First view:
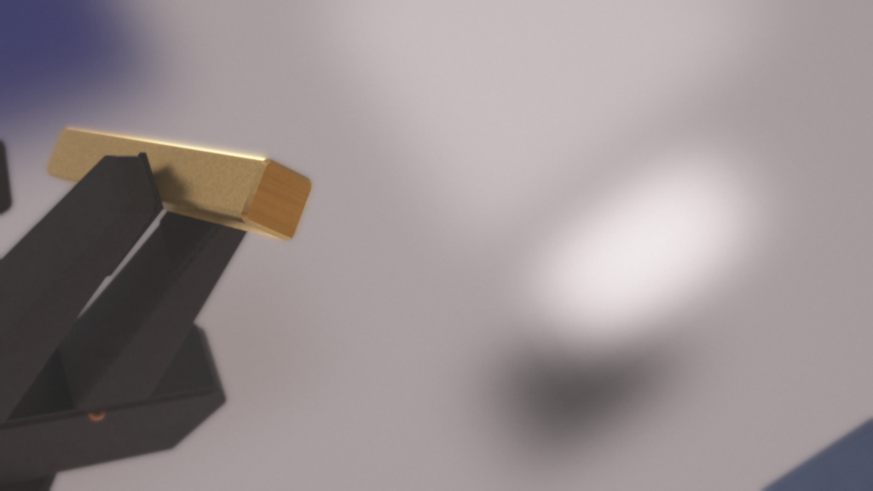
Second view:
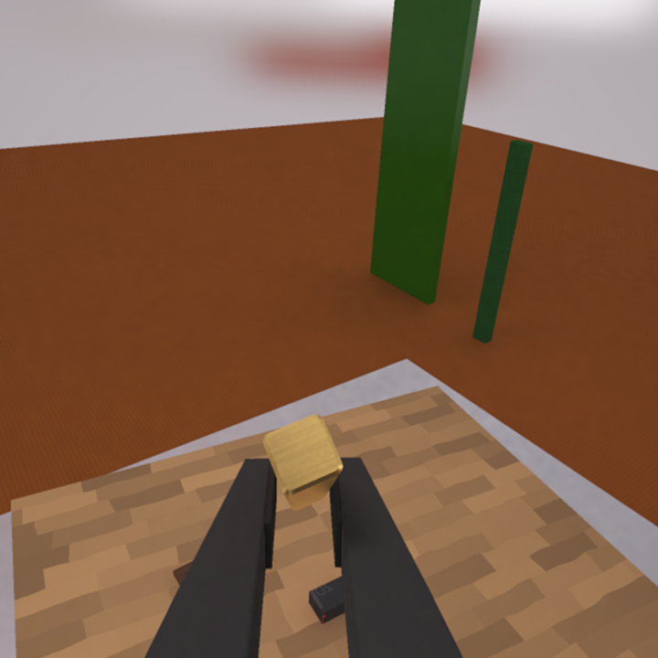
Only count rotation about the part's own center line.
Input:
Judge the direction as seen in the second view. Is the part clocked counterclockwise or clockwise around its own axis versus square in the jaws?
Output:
Counterclockwise

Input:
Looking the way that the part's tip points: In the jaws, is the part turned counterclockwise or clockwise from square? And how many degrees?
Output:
22° counterclockwise
